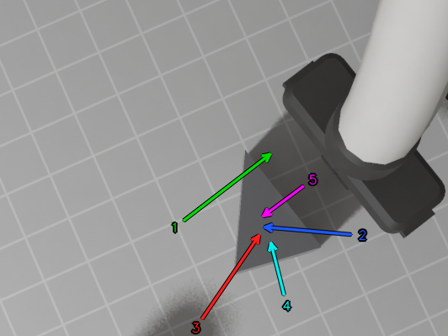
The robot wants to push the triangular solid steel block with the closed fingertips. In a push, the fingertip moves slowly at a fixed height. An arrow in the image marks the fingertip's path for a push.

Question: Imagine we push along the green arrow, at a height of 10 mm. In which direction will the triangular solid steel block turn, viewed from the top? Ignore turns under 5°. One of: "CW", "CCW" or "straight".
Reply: CW
